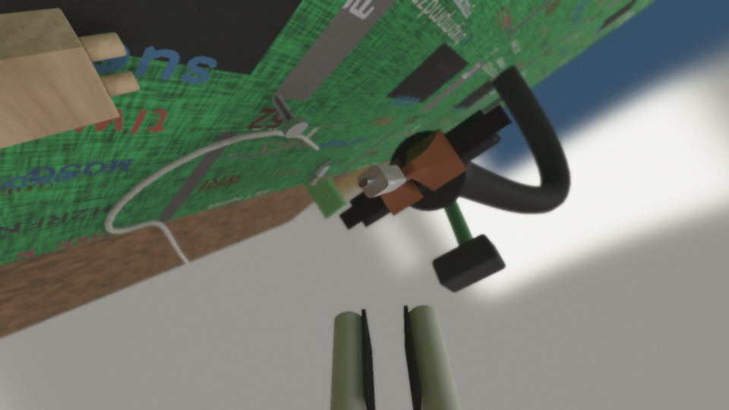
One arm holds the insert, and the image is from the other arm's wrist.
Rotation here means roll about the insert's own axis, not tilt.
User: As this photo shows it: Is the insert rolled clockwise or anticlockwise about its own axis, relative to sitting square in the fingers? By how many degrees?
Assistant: 0.0°
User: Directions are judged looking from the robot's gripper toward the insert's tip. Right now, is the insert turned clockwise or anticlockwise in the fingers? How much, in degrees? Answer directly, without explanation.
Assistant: 0.0°
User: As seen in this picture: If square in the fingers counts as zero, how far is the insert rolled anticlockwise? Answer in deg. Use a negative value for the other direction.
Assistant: 0.0
